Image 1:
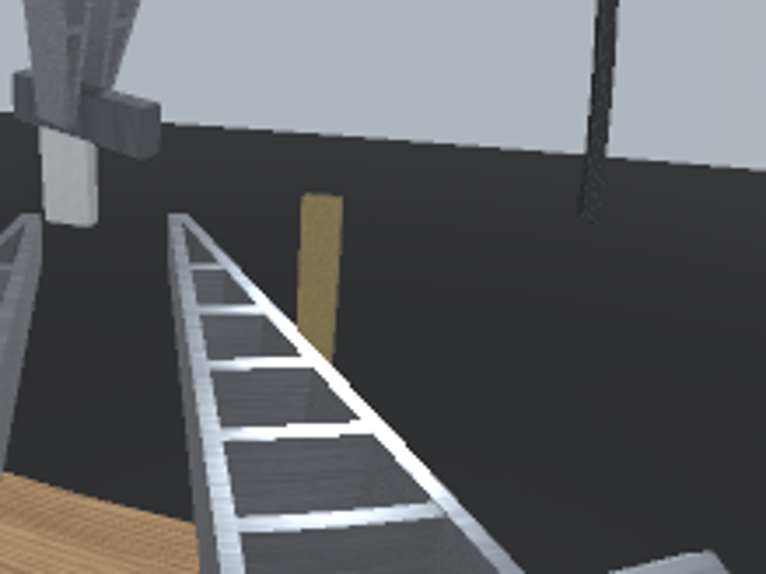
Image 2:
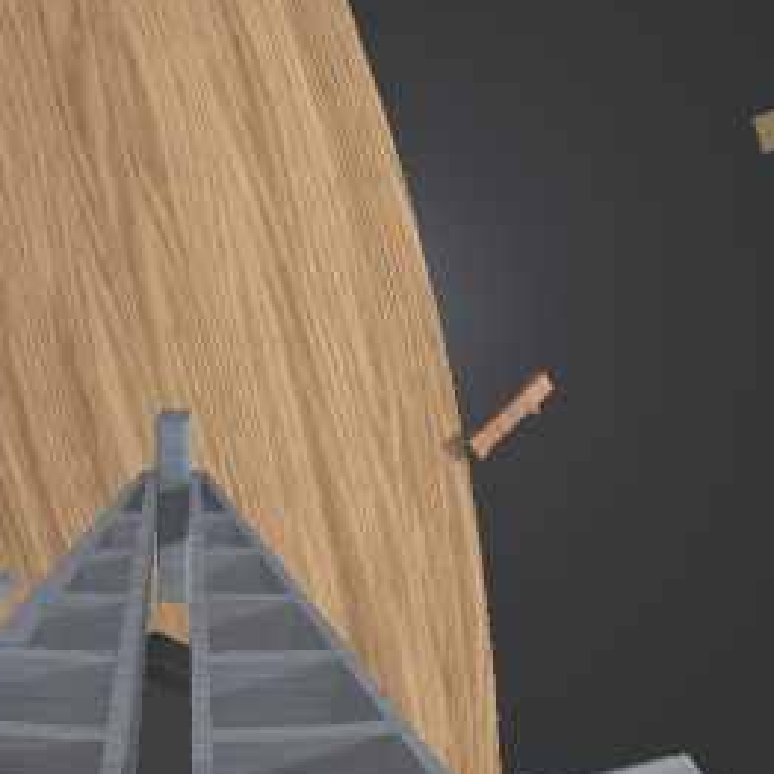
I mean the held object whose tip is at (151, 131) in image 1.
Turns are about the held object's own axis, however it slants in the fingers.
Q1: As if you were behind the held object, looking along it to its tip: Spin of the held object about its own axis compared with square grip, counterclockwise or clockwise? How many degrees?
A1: clockwise, 5°
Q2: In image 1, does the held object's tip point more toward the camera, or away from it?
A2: toward
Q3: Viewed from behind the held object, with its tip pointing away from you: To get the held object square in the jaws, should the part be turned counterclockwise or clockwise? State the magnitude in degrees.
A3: counterclockwise, 5°
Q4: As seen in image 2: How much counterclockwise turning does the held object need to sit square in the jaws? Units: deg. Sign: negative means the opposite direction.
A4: 5
